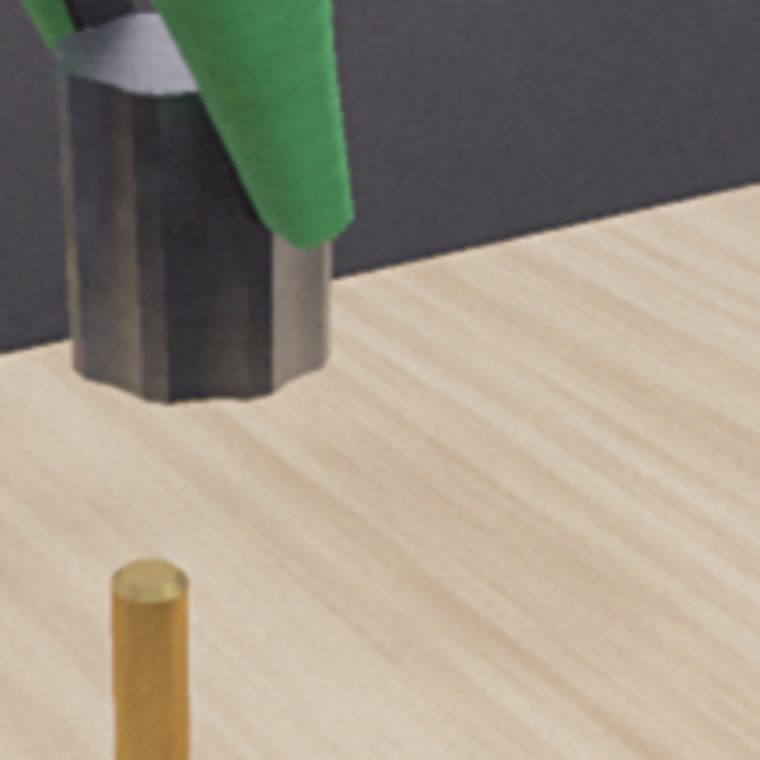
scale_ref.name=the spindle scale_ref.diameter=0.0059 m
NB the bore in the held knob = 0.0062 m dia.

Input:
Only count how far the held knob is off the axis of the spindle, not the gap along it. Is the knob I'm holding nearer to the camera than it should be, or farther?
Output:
It's farther than it should be.
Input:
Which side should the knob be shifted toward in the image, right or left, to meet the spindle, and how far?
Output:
Left, 3.9 mm
